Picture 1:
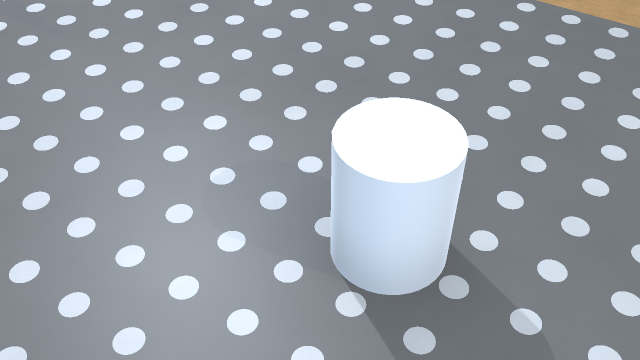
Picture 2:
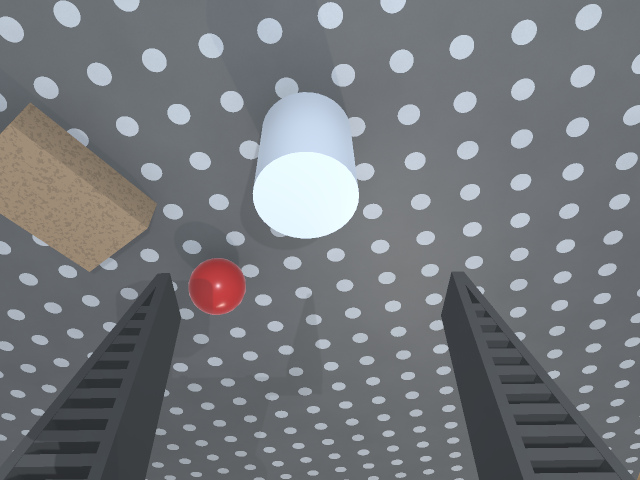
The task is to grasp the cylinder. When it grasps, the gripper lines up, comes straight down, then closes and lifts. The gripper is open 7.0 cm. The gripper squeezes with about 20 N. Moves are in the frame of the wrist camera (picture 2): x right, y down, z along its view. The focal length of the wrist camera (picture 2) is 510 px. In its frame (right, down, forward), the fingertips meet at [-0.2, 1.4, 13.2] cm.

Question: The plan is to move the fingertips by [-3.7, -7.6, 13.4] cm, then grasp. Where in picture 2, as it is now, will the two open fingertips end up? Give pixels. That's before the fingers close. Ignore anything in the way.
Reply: [177, 121] and [311, 121]

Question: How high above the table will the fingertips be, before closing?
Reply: 3.1 cm

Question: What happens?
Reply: A finger hits the cylinder on the way in.

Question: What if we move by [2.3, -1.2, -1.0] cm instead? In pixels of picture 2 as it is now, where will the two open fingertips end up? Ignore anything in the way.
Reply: [258, 252] and [550, 250]

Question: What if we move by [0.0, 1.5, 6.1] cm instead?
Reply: [221, 316] and [406, 315]

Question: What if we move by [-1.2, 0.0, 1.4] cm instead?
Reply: [146, 290] and [391, 289]

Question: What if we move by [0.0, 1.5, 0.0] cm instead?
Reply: [174, 355] and [444, 353]

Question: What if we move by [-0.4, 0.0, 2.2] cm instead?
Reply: [185, 288] and [416, 286]
